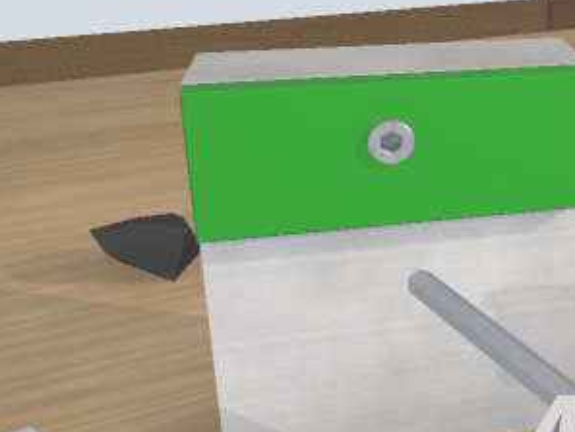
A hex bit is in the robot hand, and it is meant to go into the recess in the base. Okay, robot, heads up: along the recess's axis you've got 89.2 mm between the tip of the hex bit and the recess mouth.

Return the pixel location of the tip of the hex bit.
(418, 281)

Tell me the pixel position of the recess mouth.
(391, 143)

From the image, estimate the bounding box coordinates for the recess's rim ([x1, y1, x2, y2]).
[381, 133, 401, 152]

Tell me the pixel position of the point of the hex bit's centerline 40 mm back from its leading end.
(532, 370)

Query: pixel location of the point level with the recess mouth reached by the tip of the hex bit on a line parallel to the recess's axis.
(389, 145)

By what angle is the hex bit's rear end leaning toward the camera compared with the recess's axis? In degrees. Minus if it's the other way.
-4.6

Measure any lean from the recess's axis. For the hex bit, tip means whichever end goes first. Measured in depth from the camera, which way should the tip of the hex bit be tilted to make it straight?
Away from the camera

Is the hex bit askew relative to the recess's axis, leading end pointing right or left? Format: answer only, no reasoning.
left

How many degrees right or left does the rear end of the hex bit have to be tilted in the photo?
21.2° left.

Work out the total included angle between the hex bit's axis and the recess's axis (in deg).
21.7°
